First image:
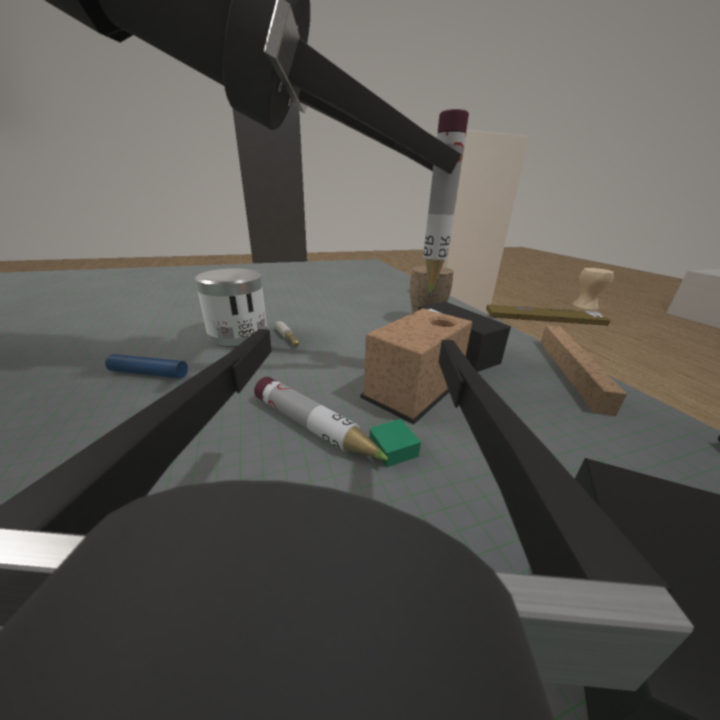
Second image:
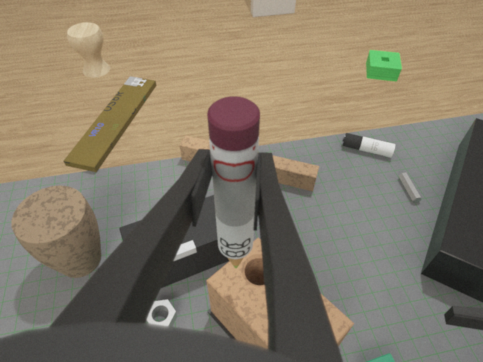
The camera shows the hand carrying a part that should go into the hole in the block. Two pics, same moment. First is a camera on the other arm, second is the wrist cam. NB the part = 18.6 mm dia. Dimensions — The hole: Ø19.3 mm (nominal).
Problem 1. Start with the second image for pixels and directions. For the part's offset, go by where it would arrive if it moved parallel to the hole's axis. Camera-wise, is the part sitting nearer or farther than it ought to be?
nearer
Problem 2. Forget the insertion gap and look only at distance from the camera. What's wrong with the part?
Too close to the camera.
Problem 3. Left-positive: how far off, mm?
14.5 mm
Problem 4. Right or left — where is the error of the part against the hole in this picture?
Left
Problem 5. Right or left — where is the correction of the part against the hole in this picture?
Right
